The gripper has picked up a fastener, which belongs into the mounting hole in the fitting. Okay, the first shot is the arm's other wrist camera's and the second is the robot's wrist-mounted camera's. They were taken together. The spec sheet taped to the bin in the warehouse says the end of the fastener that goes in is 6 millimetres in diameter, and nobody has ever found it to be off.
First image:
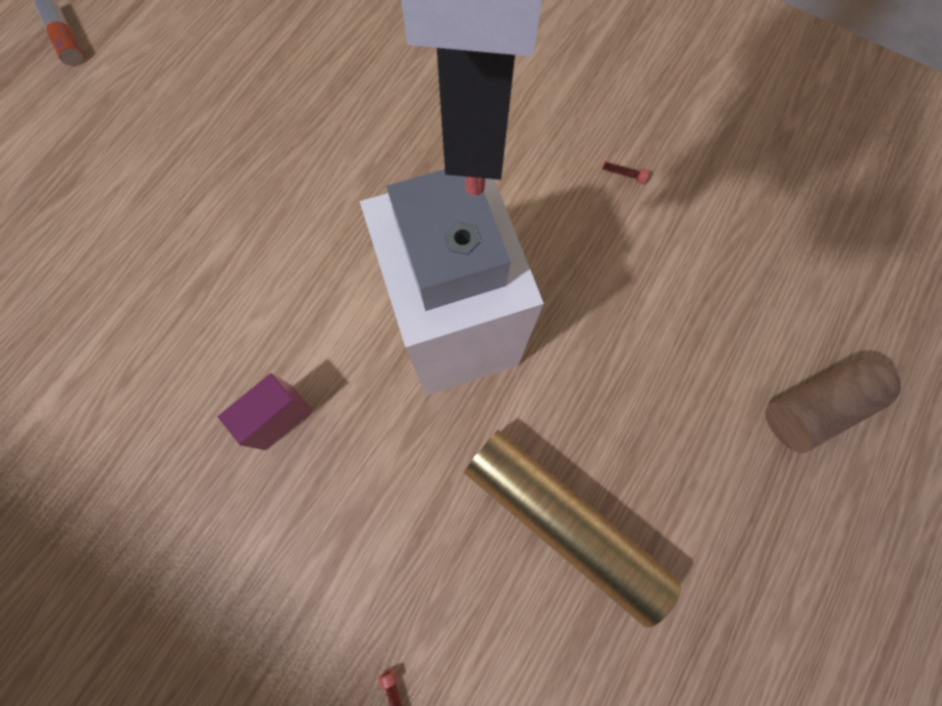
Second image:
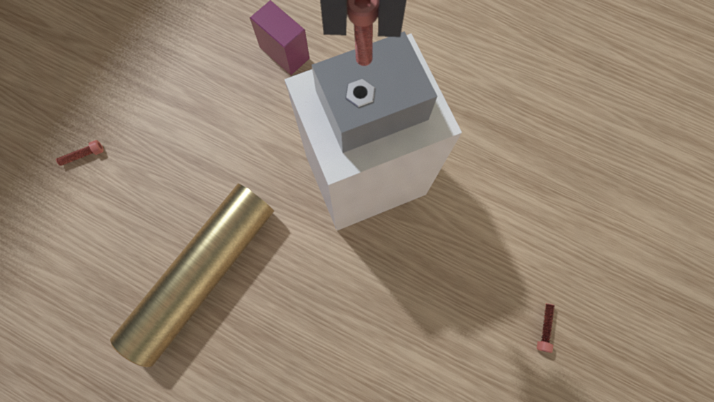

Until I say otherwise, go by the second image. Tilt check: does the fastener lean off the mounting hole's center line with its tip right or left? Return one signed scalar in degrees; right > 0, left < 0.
2
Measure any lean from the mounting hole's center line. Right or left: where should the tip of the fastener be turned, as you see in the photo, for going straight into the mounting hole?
left
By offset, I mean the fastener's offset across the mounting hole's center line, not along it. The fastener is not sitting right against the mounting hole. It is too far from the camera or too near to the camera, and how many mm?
Too near to the camera, by 4 mm.
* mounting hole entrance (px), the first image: [462, 237]
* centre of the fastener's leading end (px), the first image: [475, 187]
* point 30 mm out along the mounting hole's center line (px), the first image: [461, 190]
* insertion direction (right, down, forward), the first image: [-0.01, 0.26, 0.97]
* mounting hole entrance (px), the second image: [360, 92]
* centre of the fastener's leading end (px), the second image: [364, 58]
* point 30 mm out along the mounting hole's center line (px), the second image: [361, 50]
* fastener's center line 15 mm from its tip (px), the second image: [363, 32]
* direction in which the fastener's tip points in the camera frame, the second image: [0.03, 0.25, 0.97]
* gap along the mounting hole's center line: 31 mm
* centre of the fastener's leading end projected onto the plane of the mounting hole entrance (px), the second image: [362, 100]
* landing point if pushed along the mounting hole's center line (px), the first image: [473, 235]
